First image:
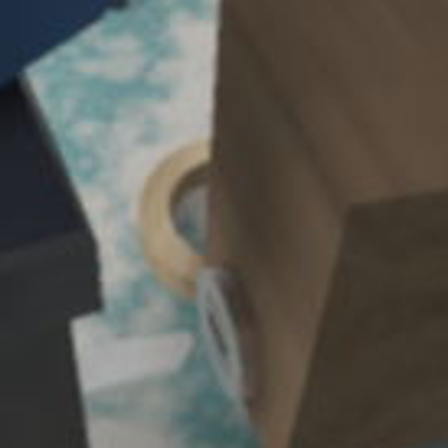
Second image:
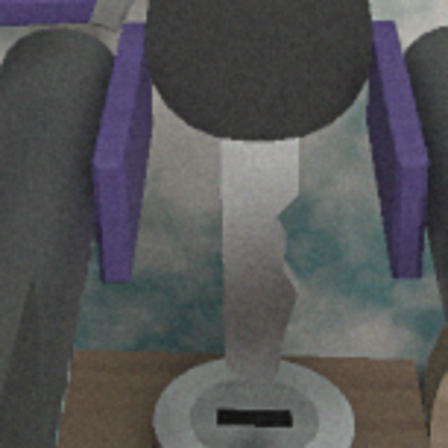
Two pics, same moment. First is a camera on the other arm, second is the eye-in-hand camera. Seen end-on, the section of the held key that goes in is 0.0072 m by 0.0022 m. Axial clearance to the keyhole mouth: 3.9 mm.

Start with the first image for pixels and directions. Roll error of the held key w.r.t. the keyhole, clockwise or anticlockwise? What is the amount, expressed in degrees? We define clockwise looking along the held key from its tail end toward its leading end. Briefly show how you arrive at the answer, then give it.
Across its leading end, its midline runs from x=189, y=335 to x=194, y=346
Matched to the keyhole, that would run from x=189, y=335 to x=194, y=346
So it's rolled about 0°
Answer: 0 degrees

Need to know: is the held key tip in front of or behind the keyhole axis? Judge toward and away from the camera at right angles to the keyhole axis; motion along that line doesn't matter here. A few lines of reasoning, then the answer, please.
The first image: leading end at x=191, y=340, keyhole at x=218, y=335
The second image: leading end at x=262, y=382, keyhole at x=254, y=418
Let g be the gap along the axis, d the offset away from the first image's camera, and s the offset downward in the first image
s ≈ -0.1 mm
In the first image it looks 4.0 mm out along the axis: 0.98 g + 0.21 d = 4.0
In the second image it looks 0.6 mm across the axis (right is positive): 0.48 d - 0.88 s = 0.6
Solving: g = 3.9 mm, d = 1.1 mm
Answer: behind

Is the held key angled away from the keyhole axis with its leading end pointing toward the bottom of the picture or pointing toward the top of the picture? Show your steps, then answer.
Leading end at x=191, y=340
10 mm back along its center line: x=128, y=360
If it were straight, that would be at x=127, y=357
The difference has a component of 3.0 px toward the bottom of the picture
At about 6.68 px/mm, that's 3.0 / 6.68 = 0.4 mm
Its tail end leans asin(0.4 / 10) = 2° that way, so its leading end points toward the top of the picture
Answer: up

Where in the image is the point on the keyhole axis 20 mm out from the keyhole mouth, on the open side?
x=89, y=368

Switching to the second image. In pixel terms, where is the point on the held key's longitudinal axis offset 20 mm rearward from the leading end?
x=260, y=212

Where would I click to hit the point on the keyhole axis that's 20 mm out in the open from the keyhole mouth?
x=263, y=251

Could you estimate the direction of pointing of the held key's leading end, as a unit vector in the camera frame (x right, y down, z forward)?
[0.01, 0.90, 0.43]

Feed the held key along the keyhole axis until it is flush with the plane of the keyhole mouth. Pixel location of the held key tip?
x=260, y=413

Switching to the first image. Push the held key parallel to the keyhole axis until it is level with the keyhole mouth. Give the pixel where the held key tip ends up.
x=216, y=334
